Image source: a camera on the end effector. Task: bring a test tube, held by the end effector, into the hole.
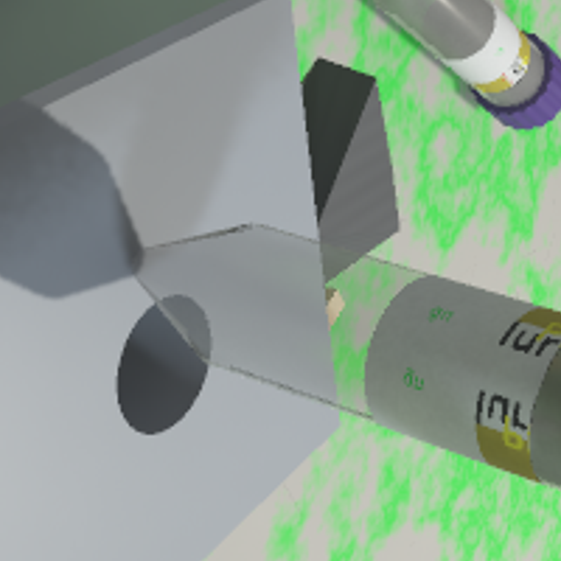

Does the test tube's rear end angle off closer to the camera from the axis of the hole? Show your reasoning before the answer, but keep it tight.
If it were straight, the test tube would be seen about 52° from end-on
It's seen about 45° from end-on
Its rear end leans 52 - 45 = 7° closer to the camera, so its tip points farther from the camera
So: yes

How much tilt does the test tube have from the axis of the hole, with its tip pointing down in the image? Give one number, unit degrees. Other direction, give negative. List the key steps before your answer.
Tip at (146, 264)
50 mm back along its center line: (451, 364)
If it were straight, that would be at (483, 336)
The difference has a component of 34.9 px down in the image
At about 8.51 px/mm, that's 34.9 / 8.51 = 4.1 mm
Its rear end leans asin(4.1 / 50) = 5° that way, so its tip points up in the image
So: -5

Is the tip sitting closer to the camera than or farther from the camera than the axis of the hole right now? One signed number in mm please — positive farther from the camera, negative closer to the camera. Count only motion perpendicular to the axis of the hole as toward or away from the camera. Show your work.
Tip at (146, 264), hole at (166, 364)
Gap along the axis ≈ 1.4 mm
Pushed straight in, it lands at (137, 262)
Its miss has a component of 55.0 px closer to the camera
Scale that way ≈ 4.69 px/mm
Offset = 55.0 / 4.69 = 11.7 mm
So: -11.7

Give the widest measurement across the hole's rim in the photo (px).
144

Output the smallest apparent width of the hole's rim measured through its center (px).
87

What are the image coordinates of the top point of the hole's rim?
(184, 295)

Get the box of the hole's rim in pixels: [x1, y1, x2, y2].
[116, 295, 211, 434]

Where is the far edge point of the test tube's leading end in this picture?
(158, 268)

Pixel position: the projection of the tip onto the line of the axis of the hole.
(174, 366)
